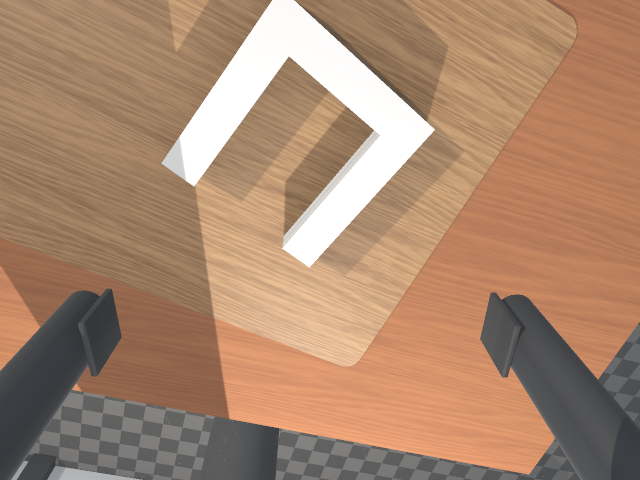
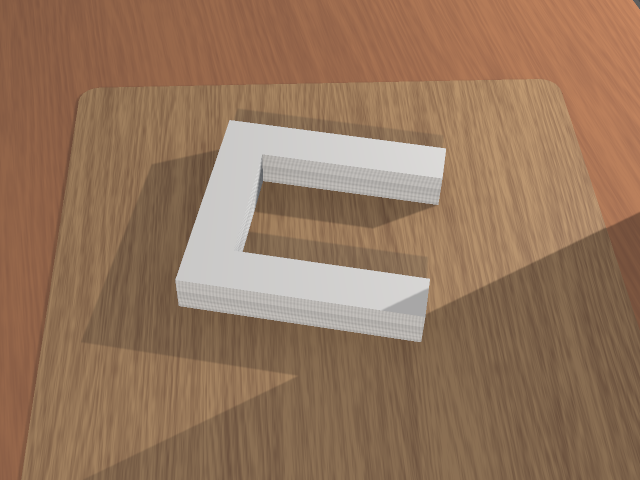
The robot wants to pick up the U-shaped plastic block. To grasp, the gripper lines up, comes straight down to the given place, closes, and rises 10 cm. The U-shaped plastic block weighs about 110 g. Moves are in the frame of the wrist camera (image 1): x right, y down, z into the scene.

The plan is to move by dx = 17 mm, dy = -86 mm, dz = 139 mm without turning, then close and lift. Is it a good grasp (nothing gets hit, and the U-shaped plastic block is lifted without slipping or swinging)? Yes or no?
No
